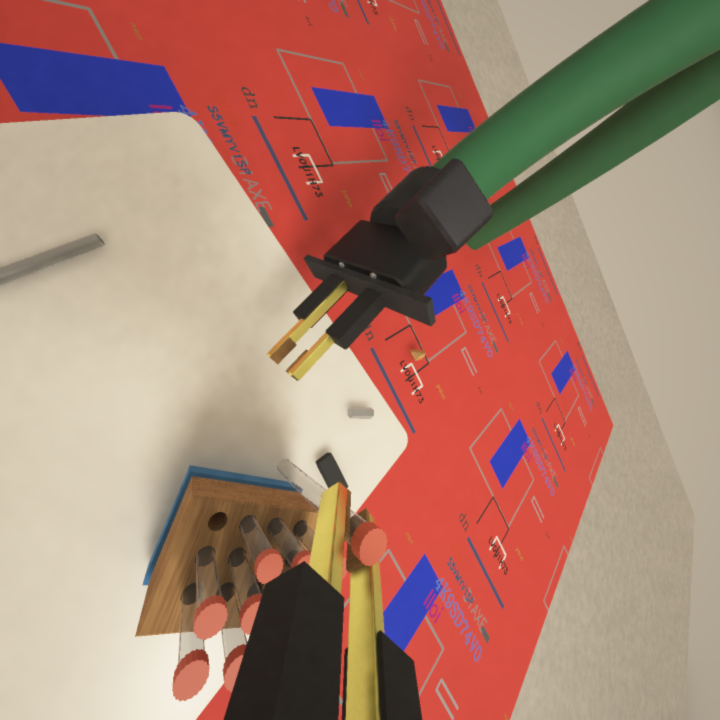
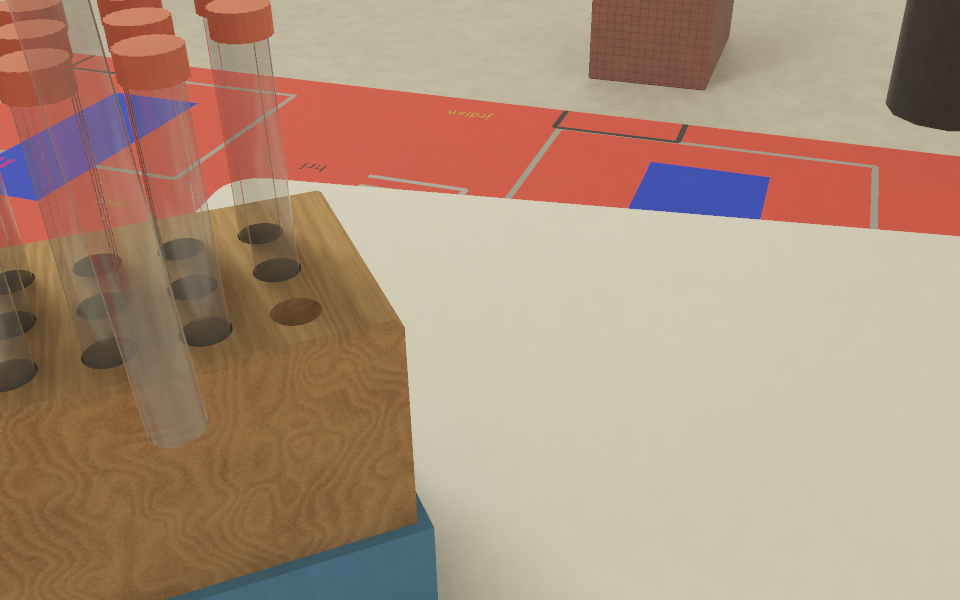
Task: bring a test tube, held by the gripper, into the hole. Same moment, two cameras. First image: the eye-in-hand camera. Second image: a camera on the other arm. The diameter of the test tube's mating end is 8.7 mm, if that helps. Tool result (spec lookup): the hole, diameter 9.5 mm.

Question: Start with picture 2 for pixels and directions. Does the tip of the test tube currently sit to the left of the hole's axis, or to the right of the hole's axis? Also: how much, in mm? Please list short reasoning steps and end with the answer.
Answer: Tip at [179, 431], hole at [296, 311]
Gap along the axis ≈ 6.4 mm
Pushed straight in, it lands at [186, 464]
Its miss has a component of 132.9 px left
Scale that way ≈ 6.18 px/mm
Offset = 132.9 / 6.18 = 21.5 mm
=> Left, 21.5 mm
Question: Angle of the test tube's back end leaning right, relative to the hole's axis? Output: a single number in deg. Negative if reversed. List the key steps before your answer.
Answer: Tip at [179, 431]
50 mm back along its center line: [77, 95]
If it were straight, that would be at [101, 103]
The difference has a component of 25.6 px left
At about 8.94 px/mm, that's 25.6 / 8.94 = 2.9 mm
Its back end leans asin(2.9 / 50) = 3° that way, so its tip points right
=> -3
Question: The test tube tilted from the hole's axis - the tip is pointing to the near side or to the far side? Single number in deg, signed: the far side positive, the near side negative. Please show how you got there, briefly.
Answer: If it were straight, the test tube would be seen about 52° from end-on
It's seen about 57° from end-on
Its back end leans 57 - 52 = 5° to the far side, so its tip points to the near side
=> -5
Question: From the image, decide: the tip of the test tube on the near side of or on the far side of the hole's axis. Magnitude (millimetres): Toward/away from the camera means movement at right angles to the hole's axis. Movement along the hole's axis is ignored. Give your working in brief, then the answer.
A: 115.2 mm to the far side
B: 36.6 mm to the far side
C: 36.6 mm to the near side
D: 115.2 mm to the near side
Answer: Picture 2: tip at [179, 431], hole at [296, 311]
Picture 1: tip at [283, 465], hole at [217, 521]
Let g be the gap along the axis, d the offset away from picture 2's camera, and s the offset to the right in picture 2
s ≈ -21.5 mm
In picture 2 it looks -15.0 mm out along the axis: 0.84 g + 0.53 d + 0.04 s = -15.0
In picture 1 it looks 39.3 mm across the axis (right is positive): -0.61 d - 0.79 s = 39.3
Solving: g = 6.2 mm, d = -36.6 mm
=> C
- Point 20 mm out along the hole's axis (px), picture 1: [221, 535]
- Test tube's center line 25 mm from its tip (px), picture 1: [297, 478]
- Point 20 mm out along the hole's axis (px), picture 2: [282, 215]
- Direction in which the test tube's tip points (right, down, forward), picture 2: [0.09, 0.87, 0.48]
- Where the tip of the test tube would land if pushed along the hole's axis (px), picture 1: [280, 463]
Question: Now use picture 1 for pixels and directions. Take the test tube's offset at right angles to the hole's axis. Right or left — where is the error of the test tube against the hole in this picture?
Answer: Right
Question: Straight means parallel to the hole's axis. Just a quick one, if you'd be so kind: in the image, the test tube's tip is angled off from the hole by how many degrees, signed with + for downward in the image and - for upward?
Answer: -6°
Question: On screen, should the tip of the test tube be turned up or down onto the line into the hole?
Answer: down
